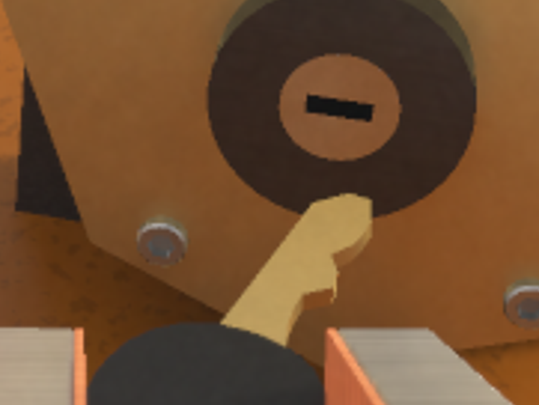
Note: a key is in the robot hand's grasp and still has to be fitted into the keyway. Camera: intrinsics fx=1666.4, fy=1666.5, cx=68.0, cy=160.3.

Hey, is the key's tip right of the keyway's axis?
Yes
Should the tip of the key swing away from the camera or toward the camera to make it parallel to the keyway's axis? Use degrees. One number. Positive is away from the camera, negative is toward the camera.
7
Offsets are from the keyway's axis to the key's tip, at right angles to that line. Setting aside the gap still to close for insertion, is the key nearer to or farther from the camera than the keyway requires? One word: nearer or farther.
nearer
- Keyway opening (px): (339, 108)
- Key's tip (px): (359, 204)
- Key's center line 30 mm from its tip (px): (220, 394)
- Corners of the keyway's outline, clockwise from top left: (307, 93), (374, 104), (371, 122), (304, 111)
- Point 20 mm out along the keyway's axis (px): (326, 202)
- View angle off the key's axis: 42°
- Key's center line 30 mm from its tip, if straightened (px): (340, 394)
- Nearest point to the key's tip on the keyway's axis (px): (325, 215)
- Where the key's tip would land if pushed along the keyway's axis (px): (369, 97)
